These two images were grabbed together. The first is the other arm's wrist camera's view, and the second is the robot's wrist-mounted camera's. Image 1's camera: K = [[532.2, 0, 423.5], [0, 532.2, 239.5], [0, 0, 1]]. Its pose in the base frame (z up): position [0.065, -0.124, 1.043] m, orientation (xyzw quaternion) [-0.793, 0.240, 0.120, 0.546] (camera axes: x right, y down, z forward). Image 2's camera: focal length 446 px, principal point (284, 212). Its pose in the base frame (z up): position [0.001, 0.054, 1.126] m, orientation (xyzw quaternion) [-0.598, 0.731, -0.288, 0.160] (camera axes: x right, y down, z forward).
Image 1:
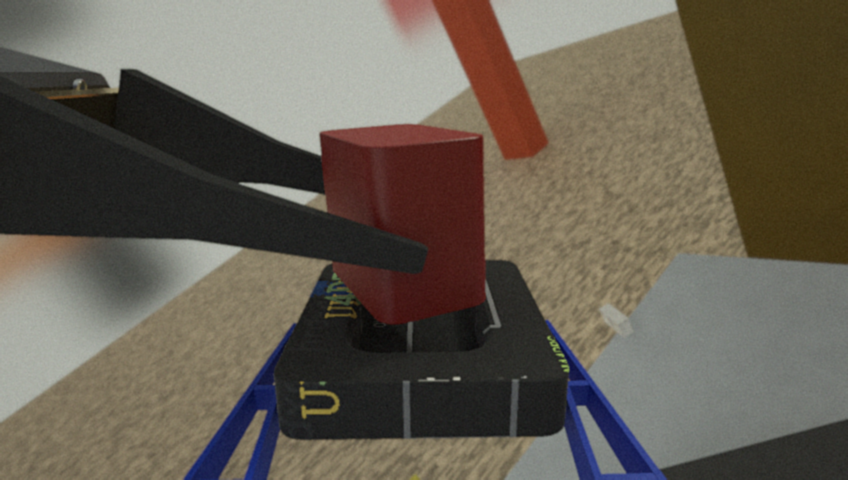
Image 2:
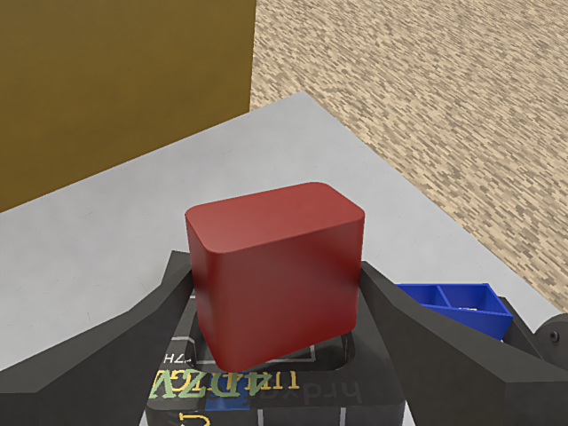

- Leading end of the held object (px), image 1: (403, 282)
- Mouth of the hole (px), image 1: (418, 303)
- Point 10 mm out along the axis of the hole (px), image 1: (417, 273)
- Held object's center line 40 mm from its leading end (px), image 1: (394, 151)
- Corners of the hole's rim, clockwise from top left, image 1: (367, 271), (469, 270), (489, 347), (347, 349)
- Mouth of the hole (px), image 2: (270, 331)
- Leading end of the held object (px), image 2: (277, 321)
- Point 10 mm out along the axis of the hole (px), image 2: (269, 310)
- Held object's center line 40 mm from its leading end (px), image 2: (275, 226)
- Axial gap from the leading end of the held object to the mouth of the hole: 8.2 mm
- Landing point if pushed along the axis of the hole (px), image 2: (277, 339)
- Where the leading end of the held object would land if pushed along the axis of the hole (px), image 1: (403, 307)
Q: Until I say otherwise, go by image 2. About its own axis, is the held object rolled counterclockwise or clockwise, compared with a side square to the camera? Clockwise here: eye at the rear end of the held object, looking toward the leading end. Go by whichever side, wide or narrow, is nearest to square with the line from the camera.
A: Counterclockwise
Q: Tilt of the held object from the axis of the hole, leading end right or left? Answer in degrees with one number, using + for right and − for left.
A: 0
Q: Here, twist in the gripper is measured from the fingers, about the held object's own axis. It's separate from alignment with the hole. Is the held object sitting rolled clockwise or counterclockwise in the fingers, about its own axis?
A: Counterclockwise
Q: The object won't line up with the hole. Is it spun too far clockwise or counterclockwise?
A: It's spun 24° too far counterclockwise.
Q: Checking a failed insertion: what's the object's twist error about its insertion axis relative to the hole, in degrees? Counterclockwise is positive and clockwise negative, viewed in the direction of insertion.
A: 24°
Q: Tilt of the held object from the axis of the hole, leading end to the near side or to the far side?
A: Far side
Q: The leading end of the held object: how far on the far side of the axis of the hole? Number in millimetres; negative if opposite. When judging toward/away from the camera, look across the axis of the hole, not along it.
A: -4.6
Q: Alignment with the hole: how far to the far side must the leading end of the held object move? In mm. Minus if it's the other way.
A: 4.6
